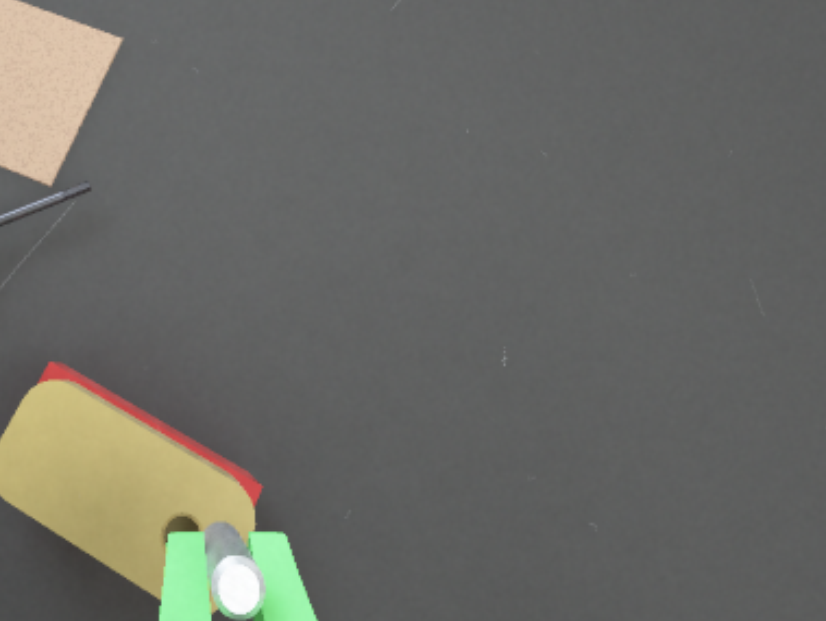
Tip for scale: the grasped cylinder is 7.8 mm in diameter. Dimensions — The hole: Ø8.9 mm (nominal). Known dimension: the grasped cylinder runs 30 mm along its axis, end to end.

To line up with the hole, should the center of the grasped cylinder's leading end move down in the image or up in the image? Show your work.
Tip at x=220, y=544, hole at x=182, y=538
Gap along the axis ≈ 37.9 mm
Pushed straight in, it lands at x=205, y=505
Its miss has a component of 32.9 px up in the image
Scale that way ≈ 4.8 px/mm
Offset = 32.9 / 4.8 = 6.9 mm
Answer: Down
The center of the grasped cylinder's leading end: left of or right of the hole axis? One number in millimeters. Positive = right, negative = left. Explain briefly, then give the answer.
Tip at x=220, y=544, hole at x=182, y=538
Gap along the axis ≈ 37.9 mm
Pushed straight in, it lands at x=205, y=505
Its miss has a component of 23.5 px right
Scale that way ≈ 4.16 px/mm
Offset = 23.5 / 4.16 = 5.6 mm
Answer: 5.6
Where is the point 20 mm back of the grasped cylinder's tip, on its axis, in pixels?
x=231, y=571
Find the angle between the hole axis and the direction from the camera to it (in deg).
12
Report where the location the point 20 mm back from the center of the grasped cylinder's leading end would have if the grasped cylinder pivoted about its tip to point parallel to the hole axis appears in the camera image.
x=233, y=576
